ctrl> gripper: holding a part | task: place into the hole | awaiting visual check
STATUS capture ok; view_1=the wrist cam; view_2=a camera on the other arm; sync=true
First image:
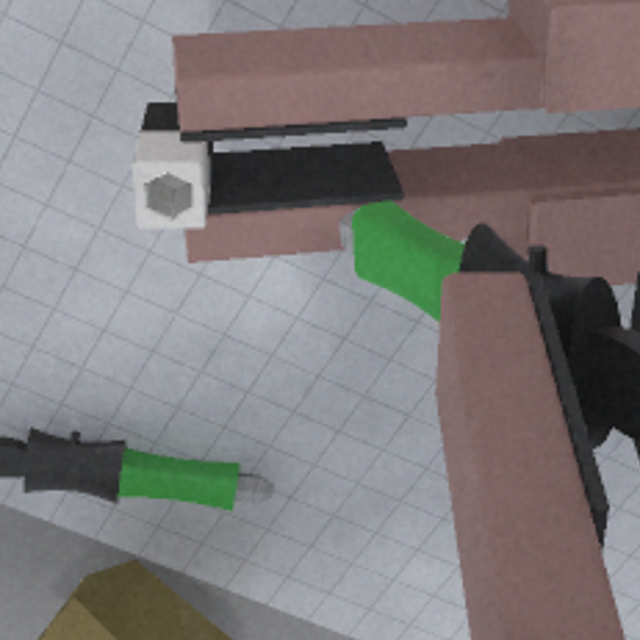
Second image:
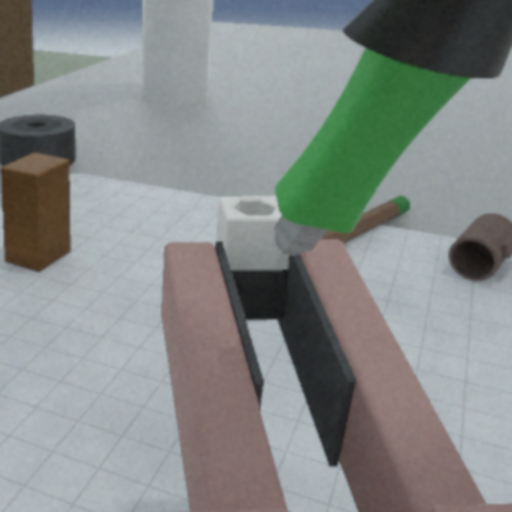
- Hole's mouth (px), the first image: [169, 196]
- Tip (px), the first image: [347, 224]
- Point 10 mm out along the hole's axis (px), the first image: [163, 228]
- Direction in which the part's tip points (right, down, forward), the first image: [-0.46, -0.20, 0.86]
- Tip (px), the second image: [285, 246]
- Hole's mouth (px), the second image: [254, 206]
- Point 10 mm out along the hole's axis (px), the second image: [257, 161]
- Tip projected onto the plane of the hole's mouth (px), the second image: [283, 279]
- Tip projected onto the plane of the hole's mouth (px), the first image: [346, 205]
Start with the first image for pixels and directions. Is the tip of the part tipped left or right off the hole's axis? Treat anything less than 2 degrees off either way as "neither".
Left
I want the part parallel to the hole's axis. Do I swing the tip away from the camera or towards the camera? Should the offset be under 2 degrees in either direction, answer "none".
Towards
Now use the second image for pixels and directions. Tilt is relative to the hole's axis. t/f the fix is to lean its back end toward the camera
false
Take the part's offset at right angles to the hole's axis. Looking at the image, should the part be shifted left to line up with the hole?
Yes
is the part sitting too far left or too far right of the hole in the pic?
too far right
